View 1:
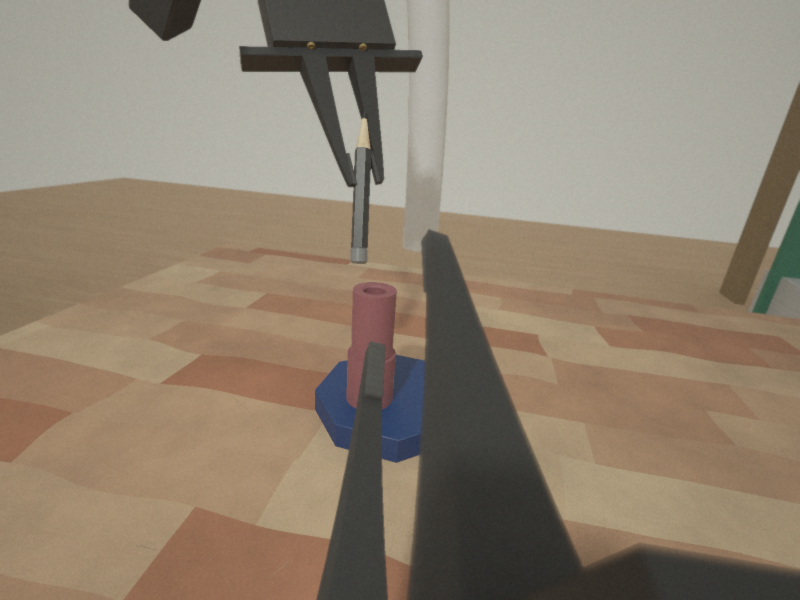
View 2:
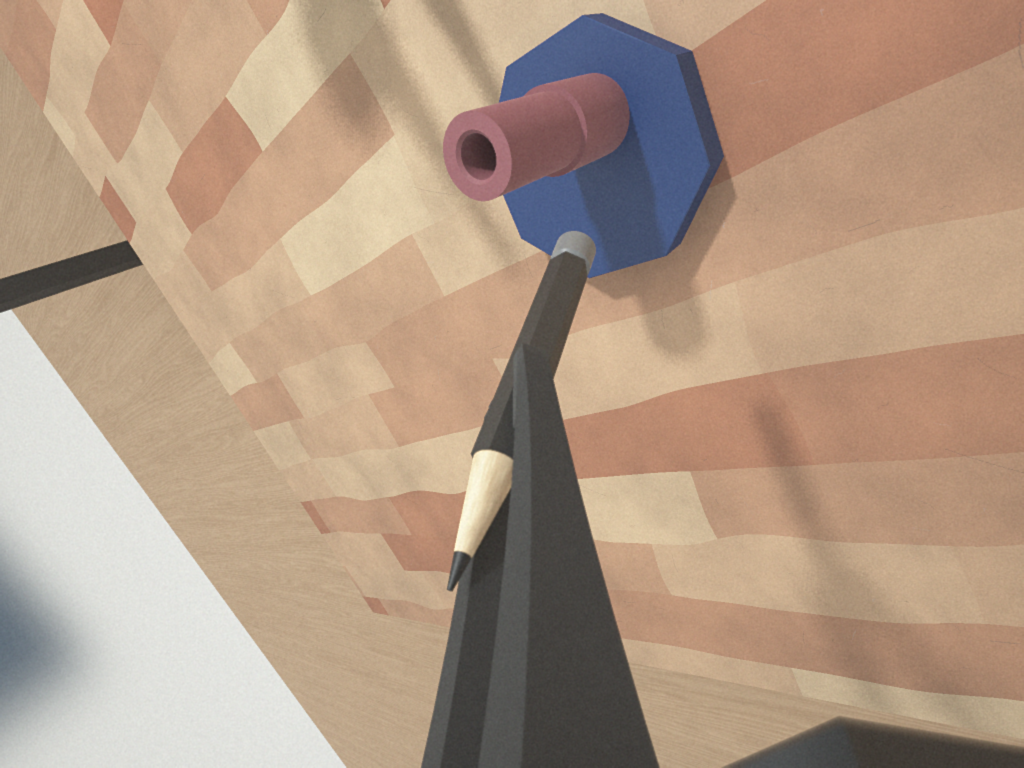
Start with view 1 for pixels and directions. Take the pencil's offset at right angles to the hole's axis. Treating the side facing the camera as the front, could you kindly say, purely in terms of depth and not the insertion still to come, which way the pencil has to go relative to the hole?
Toward the front
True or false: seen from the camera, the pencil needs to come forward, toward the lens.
True
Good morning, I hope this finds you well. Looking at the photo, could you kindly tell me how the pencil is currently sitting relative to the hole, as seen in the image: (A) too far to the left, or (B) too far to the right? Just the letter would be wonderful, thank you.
A
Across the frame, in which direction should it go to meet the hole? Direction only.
right
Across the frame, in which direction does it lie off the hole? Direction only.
left
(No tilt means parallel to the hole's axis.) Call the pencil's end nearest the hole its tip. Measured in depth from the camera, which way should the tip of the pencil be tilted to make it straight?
Away from the camera
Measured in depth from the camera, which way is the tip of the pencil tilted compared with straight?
Toward the camera
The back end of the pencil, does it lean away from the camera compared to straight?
Yes
